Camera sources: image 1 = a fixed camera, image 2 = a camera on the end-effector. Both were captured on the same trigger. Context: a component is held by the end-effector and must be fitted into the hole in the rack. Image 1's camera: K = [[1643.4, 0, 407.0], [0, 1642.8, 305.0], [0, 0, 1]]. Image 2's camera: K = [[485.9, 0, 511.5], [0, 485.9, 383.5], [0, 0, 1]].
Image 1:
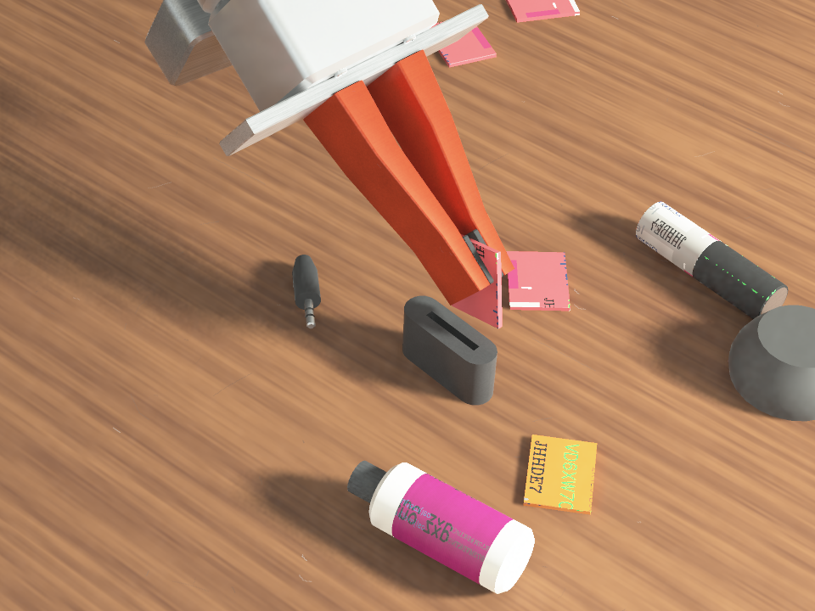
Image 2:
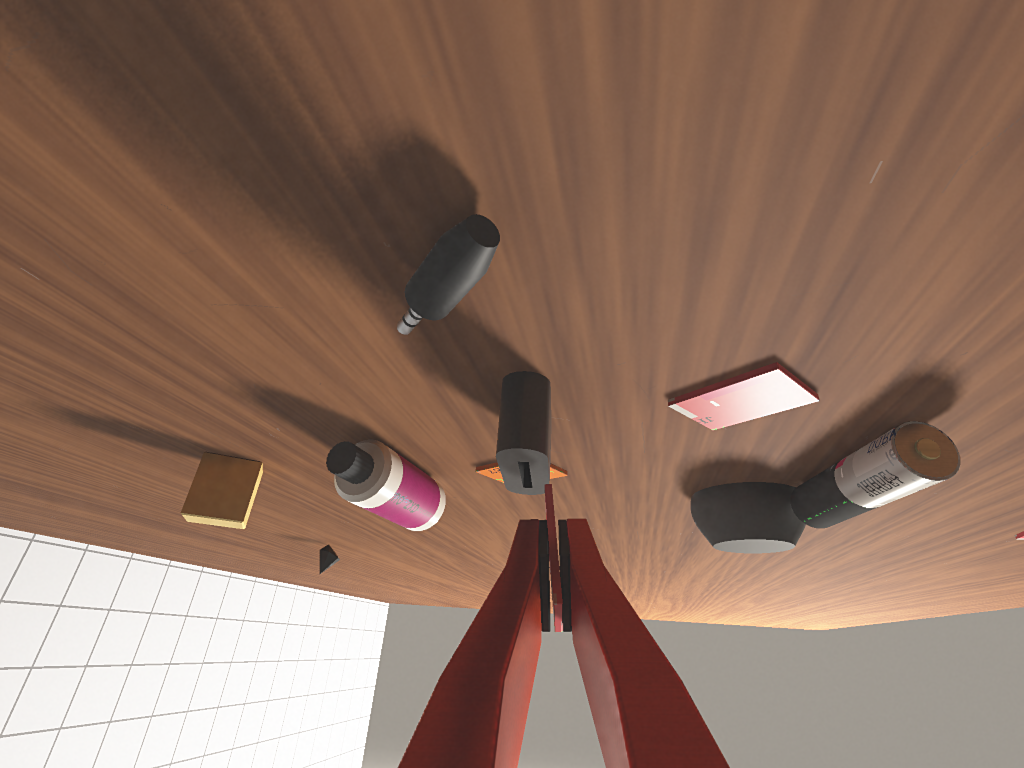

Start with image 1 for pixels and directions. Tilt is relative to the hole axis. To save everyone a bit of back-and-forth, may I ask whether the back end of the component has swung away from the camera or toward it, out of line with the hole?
Away
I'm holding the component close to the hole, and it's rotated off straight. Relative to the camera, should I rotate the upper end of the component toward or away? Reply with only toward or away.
toward
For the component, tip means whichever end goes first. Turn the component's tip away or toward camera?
away
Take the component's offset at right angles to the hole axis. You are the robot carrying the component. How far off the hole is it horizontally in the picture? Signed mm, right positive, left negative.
+8.5 mm
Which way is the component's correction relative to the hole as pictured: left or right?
Left
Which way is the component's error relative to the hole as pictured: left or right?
Right
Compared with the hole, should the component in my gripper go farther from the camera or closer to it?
It should go closer to the camera.
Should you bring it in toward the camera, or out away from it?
In toward the camera
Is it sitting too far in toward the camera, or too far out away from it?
Too far out away from it
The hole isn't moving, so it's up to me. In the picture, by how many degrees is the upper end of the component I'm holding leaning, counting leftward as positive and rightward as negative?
5.5°
